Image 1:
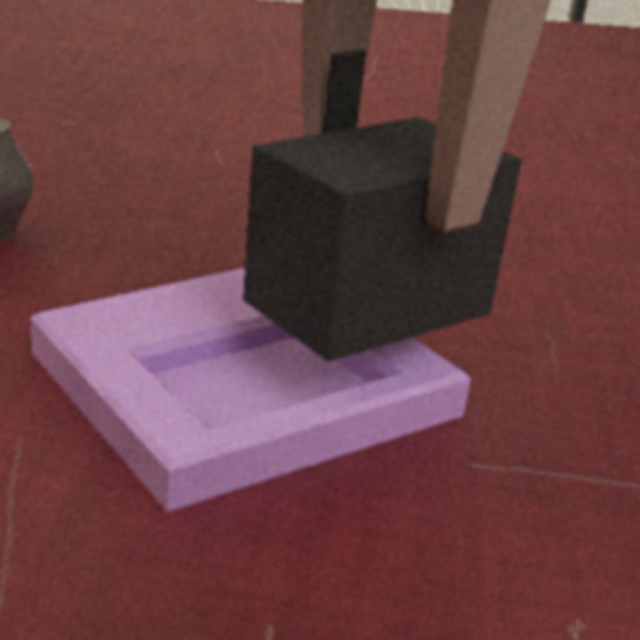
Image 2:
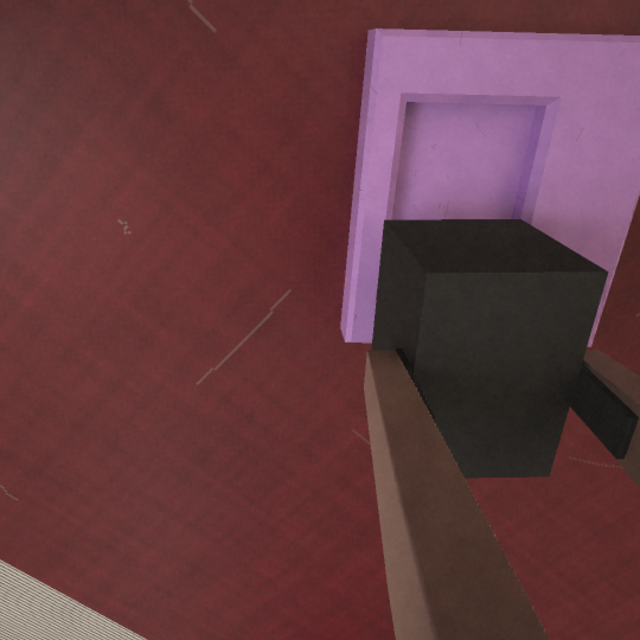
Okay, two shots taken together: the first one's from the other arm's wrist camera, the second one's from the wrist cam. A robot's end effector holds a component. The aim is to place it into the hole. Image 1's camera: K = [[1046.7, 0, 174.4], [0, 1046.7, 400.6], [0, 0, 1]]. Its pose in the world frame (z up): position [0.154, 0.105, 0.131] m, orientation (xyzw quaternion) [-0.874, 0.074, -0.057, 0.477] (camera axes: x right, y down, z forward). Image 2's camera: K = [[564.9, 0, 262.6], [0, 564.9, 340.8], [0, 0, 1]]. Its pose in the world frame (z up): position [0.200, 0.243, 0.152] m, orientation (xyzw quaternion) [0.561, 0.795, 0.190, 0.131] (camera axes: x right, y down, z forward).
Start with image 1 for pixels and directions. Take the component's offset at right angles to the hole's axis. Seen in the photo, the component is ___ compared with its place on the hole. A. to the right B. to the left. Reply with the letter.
A

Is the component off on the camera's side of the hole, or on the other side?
the other side

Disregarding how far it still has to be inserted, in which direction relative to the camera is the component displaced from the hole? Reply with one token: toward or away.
away

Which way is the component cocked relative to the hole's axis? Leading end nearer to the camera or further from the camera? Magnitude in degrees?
1° nearer

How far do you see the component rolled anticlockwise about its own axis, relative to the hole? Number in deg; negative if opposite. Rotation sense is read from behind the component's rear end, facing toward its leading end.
1
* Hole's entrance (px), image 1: [263, 361]
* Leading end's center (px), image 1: [365, 307]
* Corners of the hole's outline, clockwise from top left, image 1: [137, 351], [306, 309], [390, 371], [211, 423]
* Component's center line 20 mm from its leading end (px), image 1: [376, 224]
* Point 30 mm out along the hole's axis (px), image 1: [273, 237]
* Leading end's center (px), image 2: [438, 310]
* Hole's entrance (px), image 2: [461, 206]
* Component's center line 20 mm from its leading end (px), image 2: [465, 346]
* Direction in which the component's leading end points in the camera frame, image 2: [-0.02, -0.45, 0.89]
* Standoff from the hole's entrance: 10 mm
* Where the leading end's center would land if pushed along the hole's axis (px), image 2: [427, 294]
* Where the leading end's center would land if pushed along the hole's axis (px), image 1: [359, 347]
